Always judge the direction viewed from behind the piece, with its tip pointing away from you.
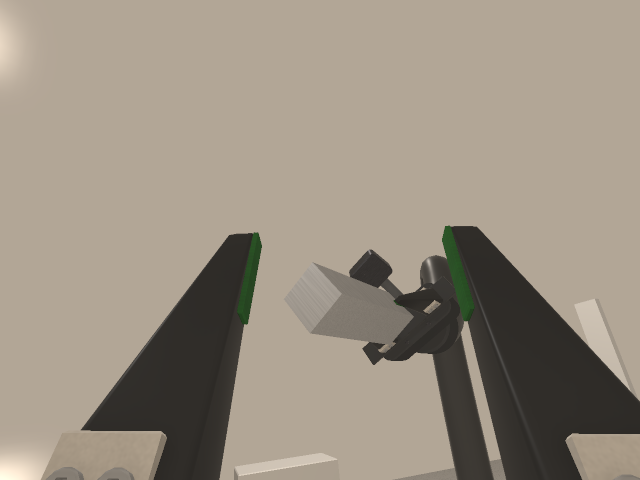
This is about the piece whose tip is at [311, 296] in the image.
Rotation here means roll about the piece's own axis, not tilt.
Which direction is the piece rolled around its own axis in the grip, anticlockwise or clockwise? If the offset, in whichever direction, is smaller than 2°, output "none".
clockwise
